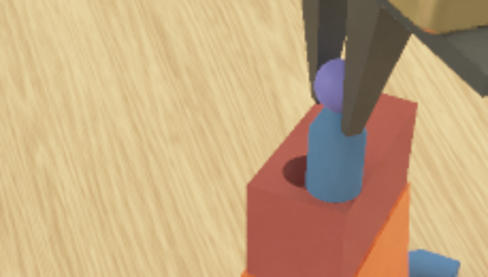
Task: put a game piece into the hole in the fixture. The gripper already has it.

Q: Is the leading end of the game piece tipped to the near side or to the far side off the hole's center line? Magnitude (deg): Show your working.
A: Leading end at (333, 186)
30 mm back along its center line: (340, 100)
If it were straight, that would be at (340, 100)
The difference has a component of 0.1 px to the near side
At about 1.91 px/mm, that's 0.1 / 1.91 = 0.1 mm
Its back end leans asin(0.1 / 30) = 0° that way
=> 0°
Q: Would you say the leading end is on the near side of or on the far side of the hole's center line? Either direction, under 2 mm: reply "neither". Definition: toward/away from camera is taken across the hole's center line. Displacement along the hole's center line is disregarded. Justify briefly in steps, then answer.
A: Leading end at (333, 186), hole at (311, 172)
Gap along the axis ≈ 0.2 mm
Pushed straight in, it lands at (333, 187)
Its miss has a component of 13.4 px to the near side
Scale that way ≈ 1.99 px/mm
Offset = 13.4 / 1.99 = 6.7 mm
=> near side
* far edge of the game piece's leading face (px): (334, 171)
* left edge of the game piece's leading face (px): (307, 184)
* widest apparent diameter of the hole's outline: 58 px
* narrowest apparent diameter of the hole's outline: 34 px
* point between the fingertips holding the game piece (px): (335, 117)
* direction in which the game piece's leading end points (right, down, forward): [-0.13, 0.78, 0.61]
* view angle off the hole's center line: 54°
